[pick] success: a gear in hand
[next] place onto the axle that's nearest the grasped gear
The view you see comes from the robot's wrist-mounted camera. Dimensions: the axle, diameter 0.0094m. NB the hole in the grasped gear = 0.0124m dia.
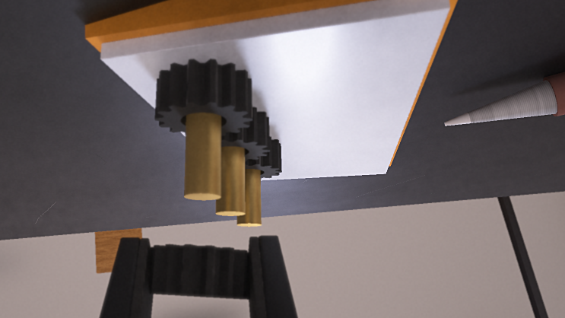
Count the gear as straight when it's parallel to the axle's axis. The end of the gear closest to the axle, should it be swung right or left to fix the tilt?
It should be swung left.
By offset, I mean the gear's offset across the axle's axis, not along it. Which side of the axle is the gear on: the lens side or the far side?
the far side
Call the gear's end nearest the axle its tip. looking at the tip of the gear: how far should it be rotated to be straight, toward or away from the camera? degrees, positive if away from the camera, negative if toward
-2°
